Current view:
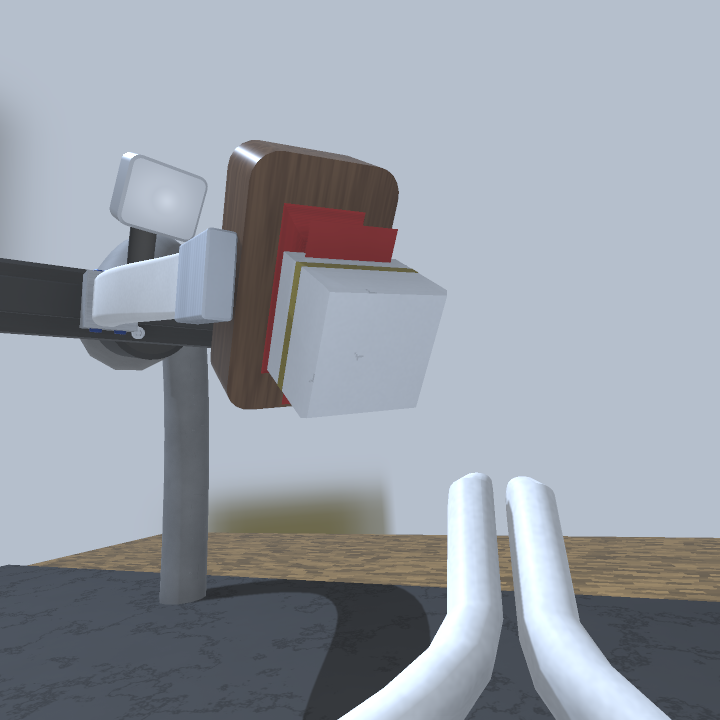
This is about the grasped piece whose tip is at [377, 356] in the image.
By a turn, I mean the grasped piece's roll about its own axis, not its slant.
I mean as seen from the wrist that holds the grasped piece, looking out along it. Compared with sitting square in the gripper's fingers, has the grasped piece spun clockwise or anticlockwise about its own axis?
clockwise
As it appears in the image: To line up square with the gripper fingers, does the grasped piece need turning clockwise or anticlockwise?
clockwise
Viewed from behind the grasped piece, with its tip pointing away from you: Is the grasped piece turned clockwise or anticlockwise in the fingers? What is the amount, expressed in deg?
clockwise, 6°
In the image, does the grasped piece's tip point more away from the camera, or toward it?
toward
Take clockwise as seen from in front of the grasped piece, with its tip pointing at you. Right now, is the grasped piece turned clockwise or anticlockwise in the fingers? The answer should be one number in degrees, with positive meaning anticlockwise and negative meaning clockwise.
+6
